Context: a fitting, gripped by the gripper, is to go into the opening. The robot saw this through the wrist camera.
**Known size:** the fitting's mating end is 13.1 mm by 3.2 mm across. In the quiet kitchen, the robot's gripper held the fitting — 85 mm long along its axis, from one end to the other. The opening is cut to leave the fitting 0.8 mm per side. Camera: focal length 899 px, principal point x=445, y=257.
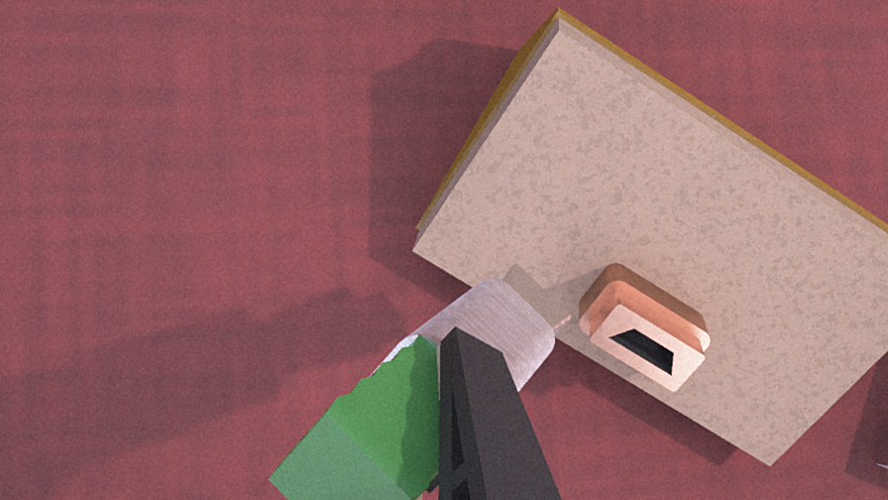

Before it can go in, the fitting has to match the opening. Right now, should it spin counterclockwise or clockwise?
counterclockwise
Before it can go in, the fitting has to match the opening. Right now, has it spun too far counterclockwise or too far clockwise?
clockwise
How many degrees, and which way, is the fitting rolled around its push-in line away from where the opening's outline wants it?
5.8° clockwise.
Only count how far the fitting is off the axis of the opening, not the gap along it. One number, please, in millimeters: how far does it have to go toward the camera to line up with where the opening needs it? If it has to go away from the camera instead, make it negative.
-15.1 mm
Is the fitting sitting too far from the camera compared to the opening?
No
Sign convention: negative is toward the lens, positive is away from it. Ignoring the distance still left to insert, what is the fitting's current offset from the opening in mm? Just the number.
-15.1
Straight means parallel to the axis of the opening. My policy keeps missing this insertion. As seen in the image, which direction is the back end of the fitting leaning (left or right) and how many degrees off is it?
Left, 13.7 degrees
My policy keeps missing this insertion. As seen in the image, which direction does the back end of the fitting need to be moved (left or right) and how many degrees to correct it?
Right, 13.7 degrees
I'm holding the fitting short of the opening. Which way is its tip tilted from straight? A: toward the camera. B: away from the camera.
B
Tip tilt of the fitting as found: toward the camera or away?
As found, the tip is tilted 12.3° away from the camera.
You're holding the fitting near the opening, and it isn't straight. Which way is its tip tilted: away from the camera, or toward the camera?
away
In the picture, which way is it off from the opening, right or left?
left
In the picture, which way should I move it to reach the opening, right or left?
right
